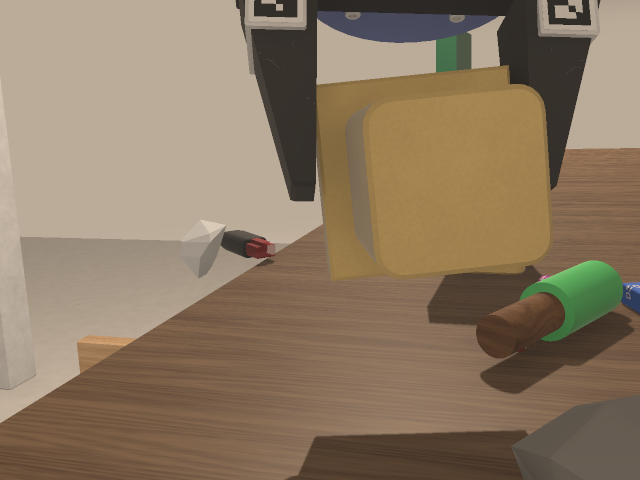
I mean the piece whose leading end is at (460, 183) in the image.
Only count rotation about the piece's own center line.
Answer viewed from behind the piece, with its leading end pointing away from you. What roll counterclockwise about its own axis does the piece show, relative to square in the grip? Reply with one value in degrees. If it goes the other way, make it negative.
-7
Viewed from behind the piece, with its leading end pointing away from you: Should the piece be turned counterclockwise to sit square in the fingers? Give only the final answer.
Yes
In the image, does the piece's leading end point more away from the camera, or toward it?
Toward
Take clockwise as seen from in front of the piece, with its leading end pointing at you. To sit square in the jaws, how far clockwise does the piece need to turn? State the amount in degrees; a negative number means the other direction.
7
